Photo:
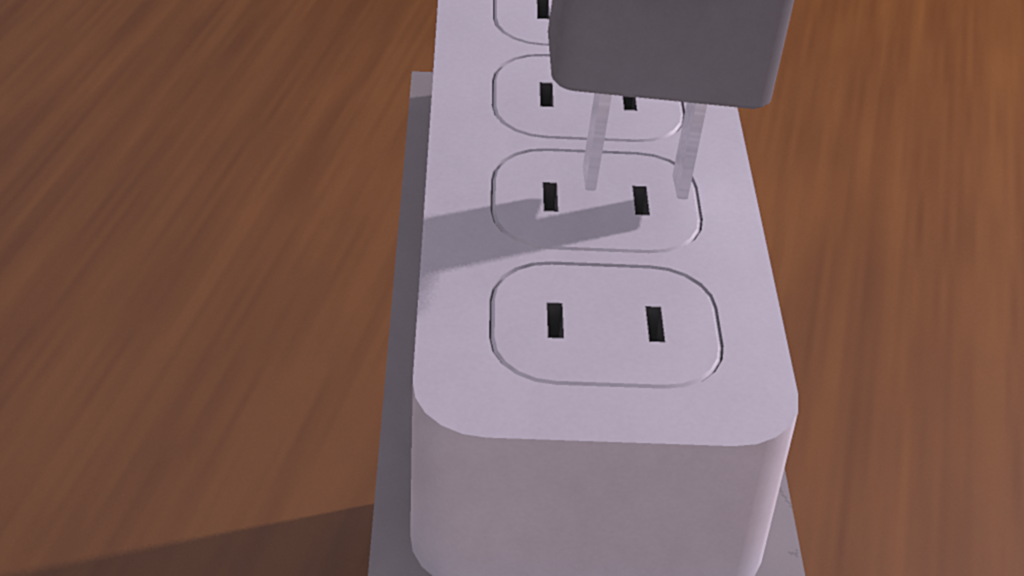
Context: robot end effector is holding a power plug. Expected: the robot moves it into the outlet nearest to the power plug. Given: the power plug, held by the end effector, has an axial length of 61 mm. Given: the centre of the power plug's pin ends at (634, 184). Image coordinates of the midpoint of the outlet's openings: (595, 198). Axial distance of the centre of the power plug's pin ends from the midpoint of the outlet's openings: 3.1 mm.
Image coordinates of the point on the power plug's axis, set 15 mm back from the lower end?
(652, 86)

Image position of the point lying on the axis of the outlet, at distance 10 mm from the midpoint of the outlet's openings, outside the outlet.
(602, 139)

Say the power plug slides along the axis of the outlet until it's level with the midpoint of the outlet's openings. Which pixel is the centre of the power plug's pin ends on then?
(631, 203)

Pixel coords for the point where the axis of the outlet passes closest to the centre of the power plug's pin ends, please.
(597, 180)

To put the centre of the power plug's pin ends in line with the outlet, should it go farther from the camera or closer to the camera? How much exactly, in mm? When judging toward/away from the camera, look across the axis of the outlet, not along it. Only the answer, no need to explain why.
0.1 mm farther

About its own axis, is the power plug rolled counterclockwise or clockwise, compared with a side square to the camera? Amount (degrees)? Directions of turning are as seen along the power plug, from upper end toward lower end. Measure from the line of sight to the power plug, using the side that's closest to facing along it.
9.7° counterclockwise

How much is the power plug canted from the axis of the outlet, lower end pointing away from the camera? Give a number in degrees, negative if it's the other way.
-7.2
